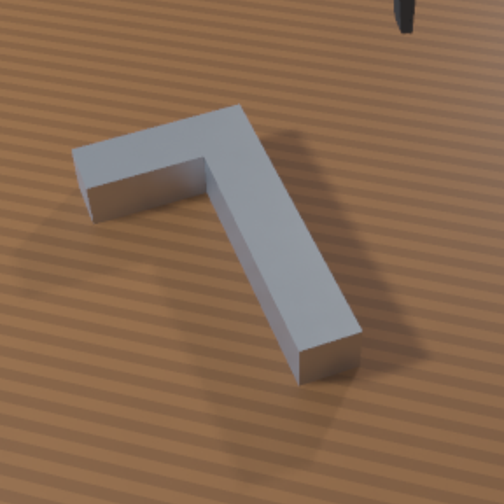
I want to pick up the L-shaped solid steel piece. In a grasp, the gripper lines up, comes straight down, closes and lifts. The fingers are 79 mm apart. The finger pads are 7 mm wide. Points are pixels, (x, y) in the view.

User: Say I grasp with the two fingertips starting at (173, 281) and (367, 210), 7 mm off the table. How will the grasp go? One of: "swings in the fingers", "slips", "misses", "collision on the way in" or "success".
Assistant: success
